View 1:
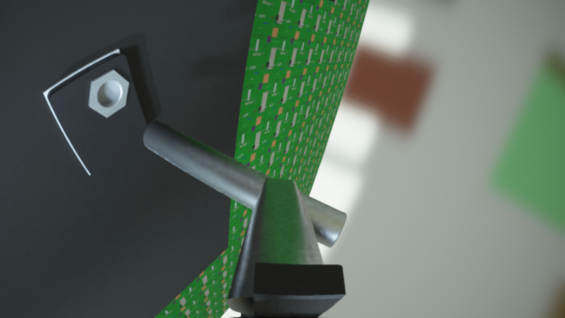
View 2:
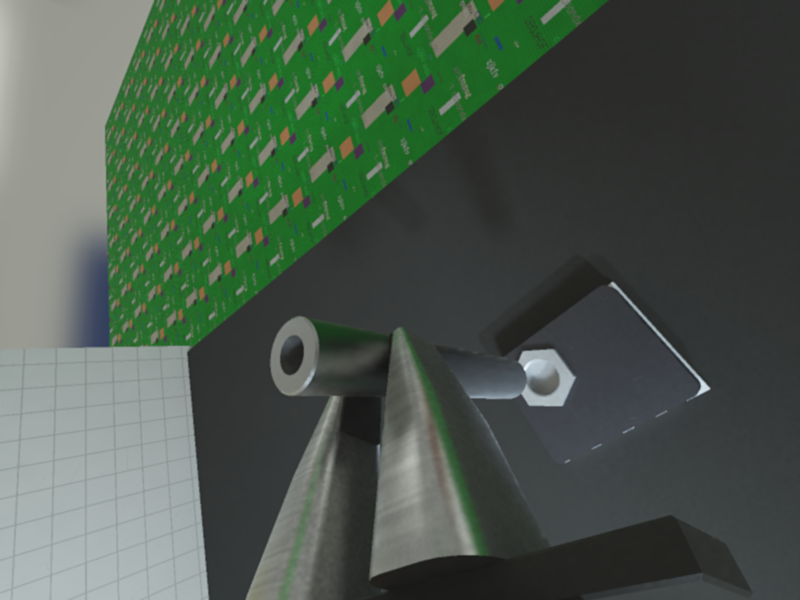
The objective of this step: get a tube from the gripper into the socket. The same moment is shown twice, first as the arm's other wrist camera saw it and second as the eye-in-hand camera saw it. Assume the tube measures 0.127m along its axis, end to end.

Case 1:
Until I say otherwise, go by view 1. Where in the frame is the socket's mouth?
(109, 94)
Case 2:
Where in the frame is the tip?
(154, 134)
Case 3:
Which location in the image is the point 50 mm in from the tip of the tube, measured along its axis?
(211, 167)
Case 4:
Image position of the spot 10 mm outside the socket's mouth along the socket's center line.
(114, 97)
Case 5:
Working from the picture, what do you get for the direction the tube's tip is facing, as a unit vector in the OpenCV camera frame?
[-0.89, -0.42, 0.18]
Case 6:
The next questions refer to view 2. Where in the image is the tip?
(507, 378)
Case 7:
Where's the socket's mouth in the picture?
(541, 377)
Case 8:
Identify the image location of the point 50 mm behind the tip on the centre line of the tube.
(454, 372)
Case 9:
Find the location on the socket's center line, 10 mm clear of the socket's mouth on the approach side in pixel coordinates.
(535, 379)
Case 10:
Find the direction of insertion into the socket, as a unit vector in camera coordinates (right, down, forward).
[0.66, 0.07, 0.75]
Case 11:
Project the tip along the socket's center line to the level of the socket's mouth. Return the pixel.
(556, 369)
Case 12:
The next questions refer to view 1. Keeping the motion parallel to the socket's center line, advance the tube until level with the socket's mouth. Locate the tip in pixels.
(113, 106)
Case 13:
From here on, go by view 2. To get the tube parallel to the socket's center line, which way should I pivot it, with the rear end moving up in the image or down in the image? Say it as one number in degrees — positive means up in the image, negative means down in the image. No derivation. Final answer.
-7
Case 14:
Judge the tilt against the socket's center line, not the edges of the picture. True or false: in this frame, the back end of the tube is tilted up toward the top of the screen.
True
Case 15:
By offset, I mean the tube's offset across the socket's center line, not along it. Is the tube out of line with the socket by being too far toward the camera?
Yes
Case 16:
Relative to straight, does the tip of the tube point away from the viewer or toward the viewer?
away
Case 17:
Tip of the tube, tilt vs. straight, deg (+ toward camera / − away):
-3°
